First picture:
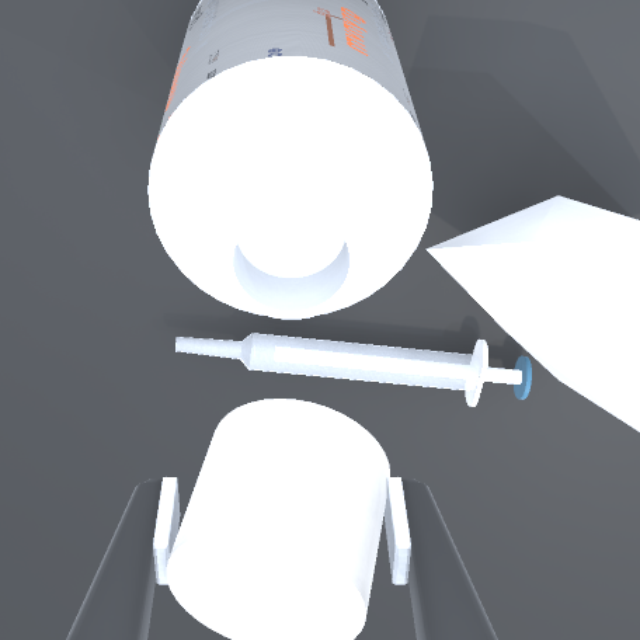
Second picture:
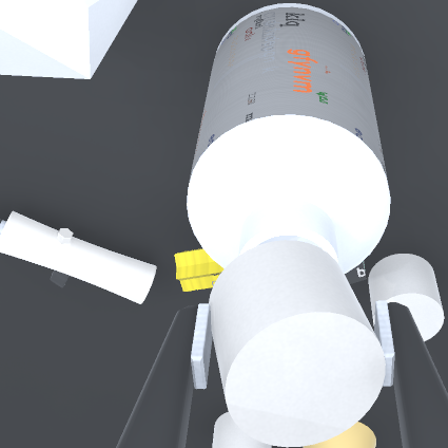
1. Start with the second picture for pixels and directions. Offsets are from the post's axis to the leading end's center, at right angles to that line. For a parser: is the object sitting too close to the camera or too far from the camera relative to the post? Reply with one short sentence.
It is too close to the camera.
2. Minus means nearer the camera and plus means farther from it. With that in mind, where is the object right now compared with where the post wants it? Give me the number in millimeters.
-18.2 mm
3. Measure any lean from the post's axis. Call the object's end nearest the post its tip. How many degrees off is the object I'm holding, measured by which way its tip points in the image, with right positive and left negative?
-12°
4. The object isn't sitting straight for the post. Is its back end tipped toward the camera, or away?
Toward
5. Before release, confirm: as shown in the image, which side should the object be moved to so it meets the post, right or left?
Right
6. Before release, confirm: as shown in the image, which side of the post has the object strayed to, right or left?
Left
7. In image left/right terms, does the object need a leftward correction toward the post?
No
